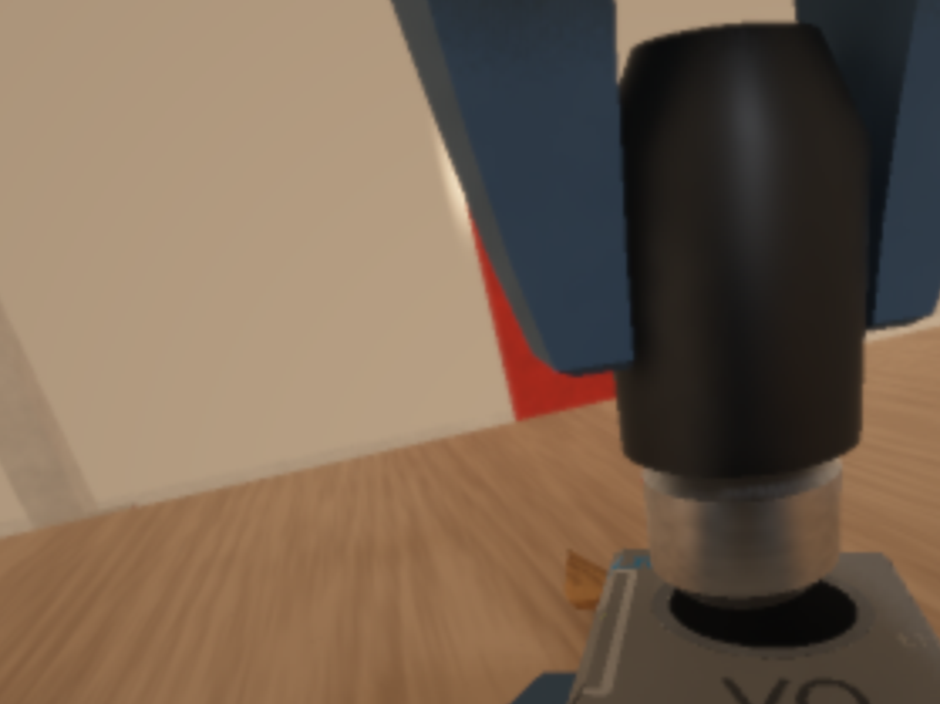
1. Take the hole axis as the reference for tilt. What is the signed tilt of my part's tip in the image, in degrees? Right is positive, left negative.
4°
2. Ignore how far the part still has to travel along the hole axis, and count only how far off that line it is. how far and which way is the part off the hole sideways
2 mm left
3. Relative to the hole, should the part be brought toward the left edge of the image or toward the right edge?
It should be brought toward the right edge.
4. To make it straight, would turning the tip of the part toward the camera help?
Yes
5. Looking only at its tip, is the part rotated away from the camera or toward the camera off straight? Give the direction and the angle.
Away from the camera, 5°
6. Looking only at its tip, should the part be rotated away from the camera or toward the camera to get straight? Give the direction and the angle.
Toward the camera, 5°
